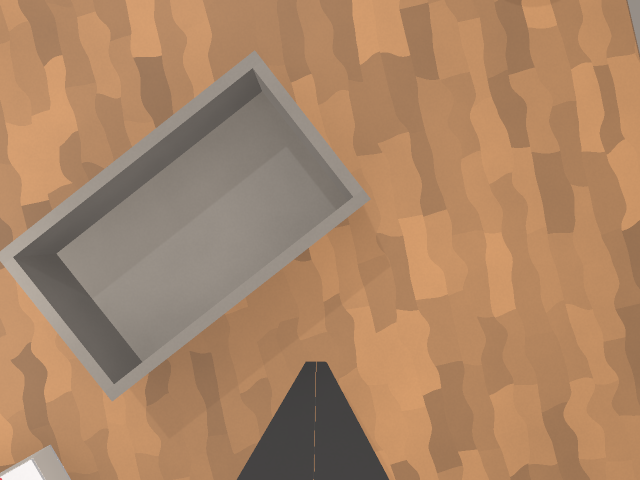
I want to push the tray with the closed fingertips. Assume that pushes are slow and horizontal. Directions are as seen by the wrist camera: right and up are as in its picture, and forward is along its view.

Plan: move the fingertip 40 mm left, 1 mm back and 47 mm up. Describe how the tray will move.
It slides along with almost no turn.

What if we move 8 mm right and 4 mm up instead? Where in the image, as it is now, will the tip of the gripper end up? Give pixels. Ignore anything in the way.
(337, 367)

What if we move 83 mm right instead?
(556, 379)
